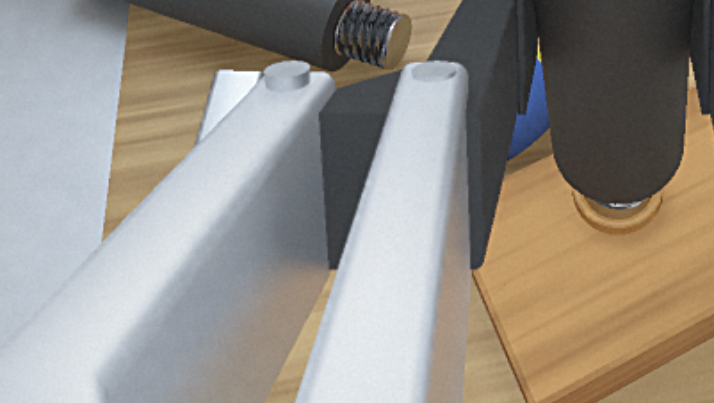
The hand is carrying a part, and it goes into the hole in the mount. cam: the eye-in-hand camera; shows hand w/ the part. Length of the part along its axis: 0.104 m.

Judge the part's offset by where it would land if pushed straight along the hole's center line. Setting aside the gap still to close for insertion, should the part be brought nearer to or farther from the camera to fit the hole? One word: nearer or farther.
farther

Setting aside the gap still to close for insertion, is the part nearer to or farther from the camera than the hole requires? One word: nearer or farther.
nearer

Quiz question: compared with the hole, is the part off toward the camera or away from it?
Toward it
